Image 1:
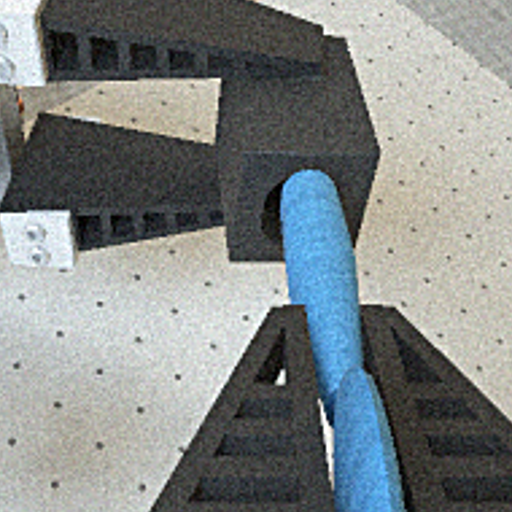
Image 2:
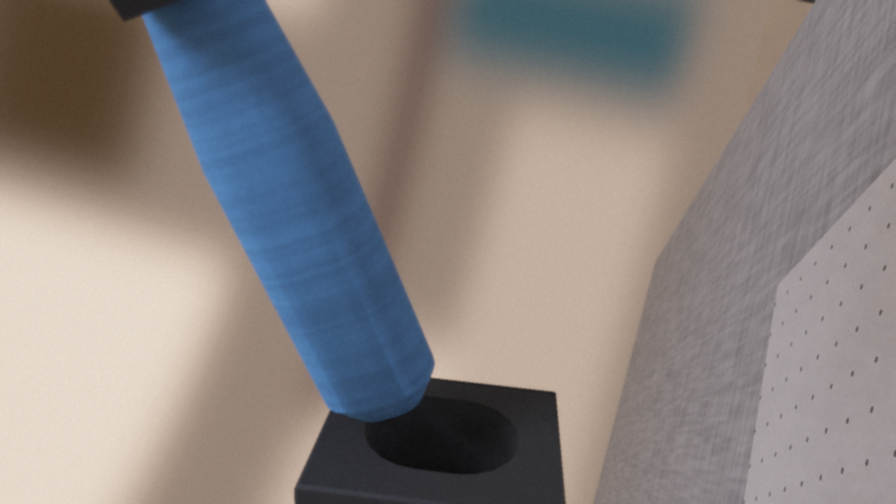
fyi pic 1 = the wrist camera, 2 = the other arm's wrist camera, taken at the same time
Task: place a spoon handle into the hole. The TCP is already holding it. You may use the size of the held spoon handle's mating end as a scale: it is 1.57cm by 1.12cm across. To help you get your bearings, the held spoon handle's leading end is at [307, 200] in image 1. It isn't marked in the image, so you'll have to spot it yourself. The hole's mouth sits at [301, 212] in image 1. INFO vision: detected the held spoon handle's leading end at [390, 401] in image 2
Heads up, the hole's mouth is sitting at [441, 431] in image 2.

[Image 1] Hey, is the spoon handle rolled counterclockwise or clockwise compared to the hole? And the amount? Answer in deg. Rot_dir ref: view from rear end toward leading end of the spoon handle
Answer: counterclockwise, 5 degrees
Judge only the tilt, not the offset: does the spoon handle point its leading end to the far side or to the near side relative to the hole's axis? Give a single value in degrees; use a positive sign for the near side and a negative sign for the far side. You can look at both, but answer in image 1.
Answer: -24
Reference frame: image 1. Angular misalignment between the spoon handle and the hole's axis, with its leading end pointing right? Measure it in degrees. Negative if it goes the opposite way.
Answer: +1
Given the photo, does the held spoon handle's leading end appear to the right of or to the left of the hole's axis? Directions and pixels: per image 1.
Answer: right
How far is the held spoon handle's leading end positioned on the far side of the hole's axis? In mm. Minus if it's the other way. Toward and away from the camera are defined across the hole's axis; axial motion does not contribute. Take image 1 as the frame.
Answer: -7.1
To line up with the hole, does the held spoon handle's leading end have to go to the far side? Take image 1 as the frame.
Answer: yes
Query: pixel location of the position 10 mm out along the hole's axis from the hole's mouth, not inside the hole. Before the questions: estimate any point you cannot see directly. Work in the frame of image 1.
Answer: [308, 245]
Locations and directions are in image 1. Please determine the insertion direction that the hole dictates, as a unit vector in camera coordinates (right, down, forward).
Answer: [-0.10, -0.74, 0.67]
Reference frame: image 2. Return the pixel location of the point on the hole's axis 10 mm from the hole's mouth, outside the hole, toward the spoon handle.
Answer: [447, 368]
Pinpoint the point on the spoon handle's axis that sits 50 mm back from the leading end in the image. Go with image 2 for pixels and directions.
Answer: [218, 40]
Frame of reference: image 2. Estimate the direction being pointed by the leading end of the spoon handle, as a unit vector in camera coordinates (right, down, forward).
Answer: [0.32, 0.85, 0.42]
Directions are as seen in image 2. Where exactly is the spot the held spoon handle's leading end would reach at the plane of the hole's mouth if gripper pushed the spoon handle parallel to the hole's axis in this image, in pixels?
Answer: [388, 427]
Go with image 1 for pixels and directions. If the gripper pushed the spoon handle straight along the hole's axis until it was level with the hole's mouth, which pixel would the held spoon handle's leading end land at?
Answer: [304, 186]
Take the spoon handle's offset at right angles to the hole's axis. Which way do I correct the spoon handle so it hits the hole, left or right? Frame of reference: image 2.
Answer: right
